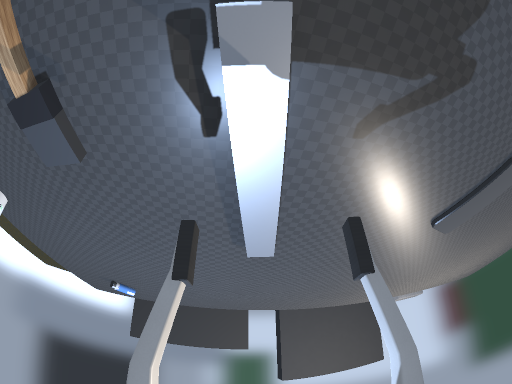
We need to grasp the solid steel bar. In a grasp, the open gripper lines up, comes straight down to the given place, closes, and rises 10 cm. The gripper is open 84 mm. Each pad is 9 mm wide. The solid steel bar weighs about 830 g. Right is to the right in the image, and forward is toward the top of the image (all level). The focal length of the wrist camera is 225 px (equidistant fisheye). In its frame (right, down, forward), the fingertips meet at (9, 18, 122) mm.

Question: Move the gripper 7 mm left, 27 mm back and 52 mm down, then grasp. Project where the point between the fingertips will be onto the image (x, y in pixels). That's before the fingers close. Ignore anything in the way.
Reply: (258, 185)

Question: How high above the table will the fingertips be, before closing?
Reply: 5 mm

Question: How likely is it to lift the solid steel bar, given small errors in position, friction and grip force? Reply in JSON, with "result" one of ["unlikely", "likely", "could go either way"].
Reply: {"result": "likely"}

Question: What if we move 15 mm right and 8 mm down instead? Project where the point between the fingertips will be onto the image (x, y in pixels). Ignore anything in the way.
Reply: (298, 212)

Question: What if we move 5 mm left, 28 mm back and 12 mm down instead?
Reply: (261, 230)
